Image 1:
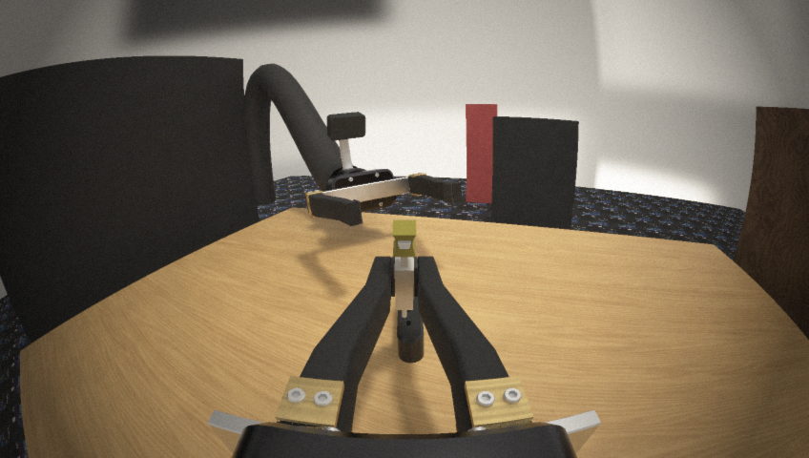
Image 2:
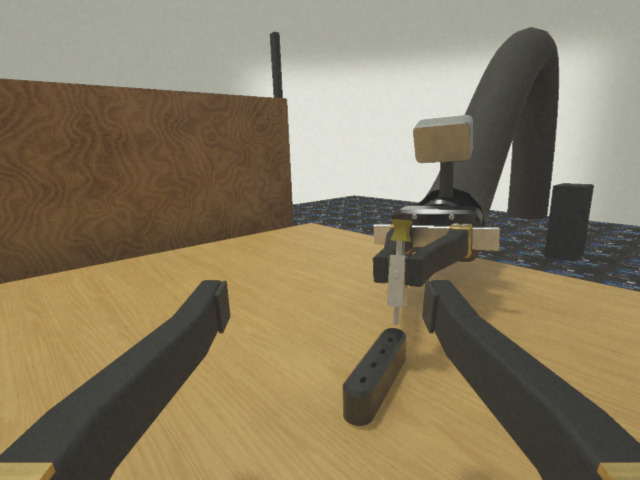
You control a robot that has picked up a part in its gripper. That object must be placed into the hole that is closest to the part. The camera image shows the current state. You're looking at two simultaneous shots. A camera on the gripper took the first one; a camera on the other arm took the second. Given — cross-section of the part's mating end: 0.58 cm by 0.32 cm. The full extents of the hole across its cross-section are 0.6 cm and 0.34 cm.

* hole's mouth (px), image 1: [408, 322]
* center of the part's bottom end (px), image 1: [404, 314]
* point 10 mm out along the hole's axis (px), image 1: [407, 311]
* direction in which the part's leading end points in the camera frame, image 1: [0.00, 0.80, 0.60]
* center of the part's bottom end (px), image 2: [395, 324]
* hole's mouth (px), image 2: [390, 339]
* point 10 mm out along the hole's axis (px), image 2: [391, 326]
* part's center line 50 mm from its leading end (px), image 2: [400, 251]
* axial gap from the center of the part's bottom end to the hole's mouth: 10.0 mm
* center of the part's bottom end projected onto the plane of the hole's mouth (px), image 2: [395, 337]
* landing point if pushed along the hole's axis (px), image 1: [404, 326]

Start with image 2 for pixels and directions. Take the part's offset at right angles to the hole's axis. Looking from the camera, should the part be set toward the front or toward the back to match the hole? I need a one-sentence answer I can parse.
It should be set toward the front.

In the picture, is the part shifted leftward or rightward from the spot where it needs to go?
It's shifted rightward.

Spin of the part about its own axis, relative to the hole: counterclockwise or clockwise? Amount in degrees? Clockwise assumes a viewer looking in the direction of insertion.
Hard to tell from this view: somewhere between 23.0° clockwise and 20.0° counterclockwise. A closer look or another angle would help.

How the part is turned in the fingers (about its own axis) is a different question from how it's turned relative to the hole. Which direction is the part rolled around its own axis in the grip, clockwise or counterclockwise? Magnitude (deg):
Can't tell exactly from this view: somewhere between 11.0° clockwise and 32.0° counterclockwise. A closer look or another angle would help.

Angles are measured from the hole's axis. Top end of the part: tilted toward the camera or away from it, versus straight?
Away

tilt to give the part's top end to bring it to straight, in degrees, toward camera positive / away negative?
+17.0°

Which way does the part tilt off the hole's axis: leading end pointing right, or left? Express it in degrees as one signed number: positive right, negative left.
-2.5

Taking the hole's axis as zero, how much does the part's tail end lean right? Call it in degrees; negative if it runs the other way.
2.5
